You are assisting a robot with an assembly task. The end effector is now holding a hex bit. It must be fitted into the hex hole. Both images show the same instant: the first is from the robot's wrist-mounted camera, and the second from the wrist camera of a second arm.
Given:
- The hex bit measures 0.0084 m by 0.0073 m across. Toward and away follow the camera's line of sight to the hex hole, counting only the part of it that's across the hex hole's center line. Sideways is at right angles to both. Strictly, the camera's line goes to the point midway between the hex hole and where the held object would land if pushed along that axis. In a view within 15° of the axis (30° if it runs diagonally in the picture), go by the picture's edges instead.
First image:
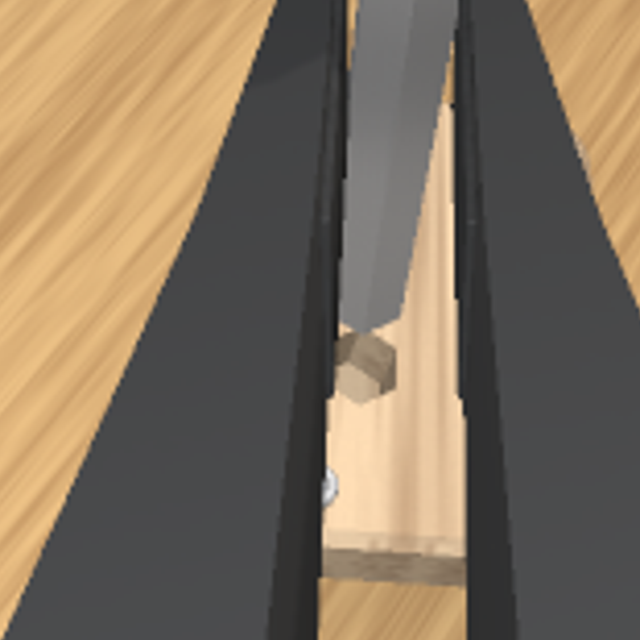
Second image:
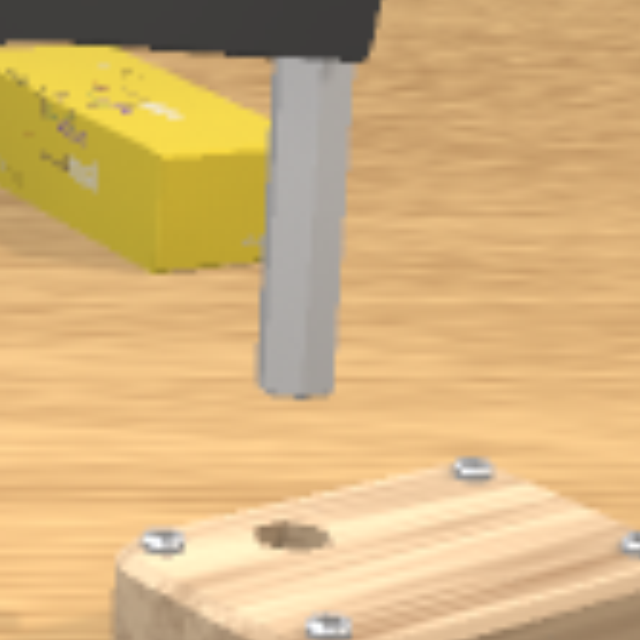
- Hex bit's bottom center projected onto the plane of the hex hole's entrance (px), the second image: (283, 529)
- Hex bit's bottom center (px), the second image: (294, 391)
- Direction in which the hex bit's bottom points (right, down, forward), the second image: [-0.04, 0.92, 0.40]
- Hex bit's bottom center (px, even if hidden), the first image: (363, 299)
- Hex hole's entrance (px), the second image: (292, 536)
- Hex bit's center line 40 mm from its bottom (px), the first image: (399, 55)
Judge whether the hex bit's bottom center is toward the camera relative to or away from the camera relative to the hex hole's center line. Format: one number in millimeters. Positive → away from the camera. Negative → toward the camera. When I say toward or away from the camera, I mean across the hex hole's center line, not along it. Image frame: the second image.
2
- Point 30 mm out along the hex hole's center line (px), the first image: (414, 239)
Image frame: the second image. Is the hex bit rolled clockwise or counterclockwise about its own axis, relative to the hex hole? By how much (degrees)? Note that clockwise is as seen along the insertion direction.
0 degrees
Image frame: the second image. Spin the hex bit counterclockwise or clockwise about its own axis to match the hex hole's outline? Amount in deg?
0 degrees
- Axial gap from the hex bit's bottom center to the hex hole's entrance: 15 mm
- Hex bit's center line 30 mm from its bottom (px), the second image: (311, 91)
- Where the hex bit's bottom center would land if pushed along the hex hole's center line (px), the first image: (340, 358)
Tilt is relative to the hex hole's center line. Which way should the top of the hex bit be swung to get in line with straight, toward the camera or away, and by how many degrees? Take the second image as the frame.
Toward the camera, 7°
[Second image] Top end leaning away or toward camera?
away
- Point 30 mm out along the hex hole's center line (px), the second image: (315, 255)
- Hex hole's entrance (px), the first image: (360, 365)
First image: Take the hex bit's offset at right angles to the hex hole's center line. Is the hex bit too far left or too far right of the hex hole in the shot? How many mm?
Left, 2 mm
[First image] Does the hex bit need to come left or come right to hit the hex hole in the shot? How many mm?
Right, 2 mm
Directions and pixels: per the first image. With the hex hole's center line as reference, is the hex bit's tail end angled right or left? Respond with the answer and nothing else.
Left
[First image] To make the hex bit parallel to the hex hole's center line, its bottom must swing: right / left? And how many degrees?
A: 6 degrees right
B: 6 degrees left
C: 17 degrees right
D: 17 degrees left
B
